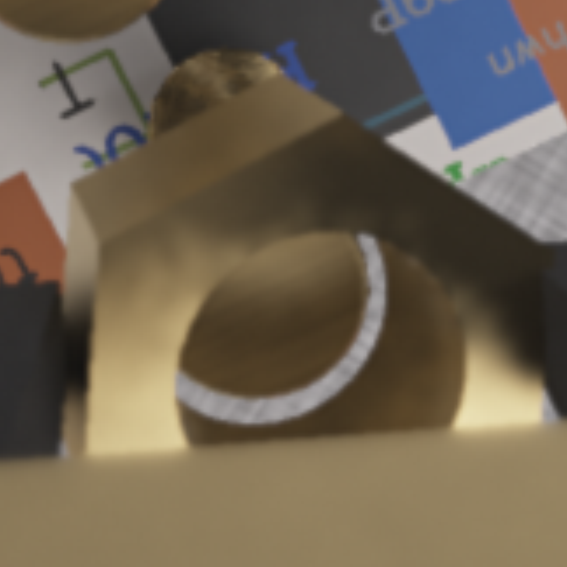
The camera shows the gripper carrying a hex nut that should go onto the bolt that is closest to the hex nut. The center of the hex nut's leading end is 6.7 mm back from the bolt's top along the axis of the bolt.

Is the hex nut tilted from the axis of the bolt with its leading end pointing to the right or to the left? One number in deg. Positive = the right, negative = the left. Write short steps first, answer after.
Leading end at x=261, y=299
20 mm back along its center line: x=322, y=377
If it were straight, that would be at x=277, y=389
The difference has a component of 46.0 px to the right
At about 12.21 px/mm, that's 46.0 / 12.21 = 3.8 mm
Its back end leans asin(3.8 / 20) = 11° that way, so its leading end points to the left
So: -11
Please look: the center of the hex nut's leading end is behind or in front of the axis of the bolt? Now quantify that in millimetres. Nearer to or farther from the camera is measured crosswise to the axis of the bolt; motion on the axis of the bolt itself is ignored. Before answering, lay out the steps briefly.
Leading end at x=261, y=299, bolt at x=255, y=295
Gap along the axis ≈ 6.7 mm
Pushed straight on, it lands at x=257, y=275
Its miss has a component of 20.1 px toward the viewer
Scale that way ≈ 9.46 px/mm
Offset = 20.1 / 9.46 = 2.1 mm
So: 2.1 mm in front
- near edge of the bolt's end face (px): x=237, y=193
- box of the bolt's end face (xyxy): [148, 192, 362, 396]
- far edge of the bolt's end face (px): x=272, y=395
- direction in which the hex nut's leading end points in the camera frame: [-0.16, -0.11, 0.98]
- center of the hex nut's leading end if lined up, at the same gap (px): x=259, y=321
